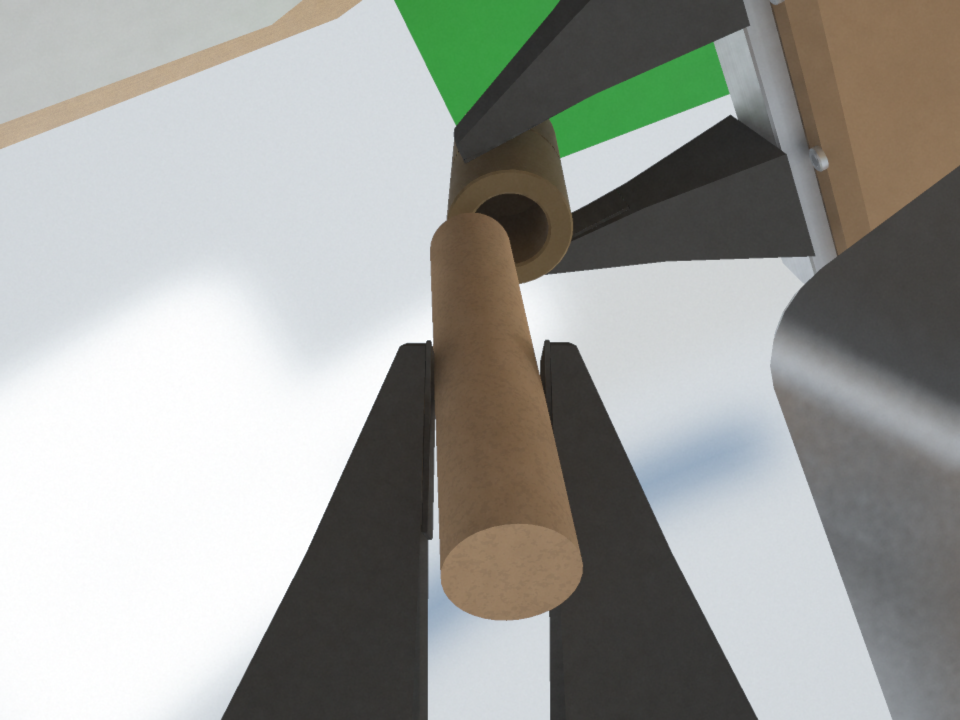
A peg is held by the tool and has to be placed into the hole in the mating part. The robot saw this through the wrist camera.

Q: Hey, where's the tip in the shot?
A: [470, 250]

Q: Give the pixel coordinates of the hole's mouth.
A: [509, 231]

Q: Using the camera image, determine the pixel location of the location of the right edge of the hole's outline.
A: [548, 230]

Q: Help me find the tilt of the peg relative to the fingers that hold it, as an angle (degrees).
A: 39 degrees

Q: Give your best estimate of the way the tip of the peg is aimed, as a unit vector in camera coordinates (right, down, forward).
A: [-0.07, -0.56, 0.83]

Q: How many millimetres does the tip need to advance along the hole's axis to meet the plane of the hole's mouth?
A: 7.6 mm

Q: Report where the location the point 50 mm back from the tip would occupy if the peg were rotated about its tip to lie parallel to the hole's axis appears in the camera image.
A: [464, 424]

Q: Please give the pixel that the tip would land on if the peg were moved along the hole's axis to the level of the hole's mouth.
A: [470, 231]

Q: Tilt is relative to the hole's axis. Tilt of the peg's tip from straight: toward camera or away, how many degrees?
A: Away, 2°

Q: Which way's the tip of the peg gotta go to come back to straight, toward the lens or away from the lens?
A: Toward

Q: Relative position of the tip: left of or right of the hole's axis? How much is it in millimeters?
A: Left, 7.5 mm

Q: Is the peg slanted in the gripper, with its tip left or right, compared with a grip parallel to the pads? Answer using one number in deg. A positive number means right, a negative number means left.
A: -4

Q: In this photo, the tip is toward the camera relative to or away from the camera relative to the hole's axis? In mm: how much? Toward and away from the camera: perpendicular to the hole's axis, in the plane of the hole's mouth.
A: Away, 0.1 mm

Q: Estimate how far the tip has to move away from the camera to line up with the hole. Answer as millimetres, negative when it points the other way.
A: -0.1
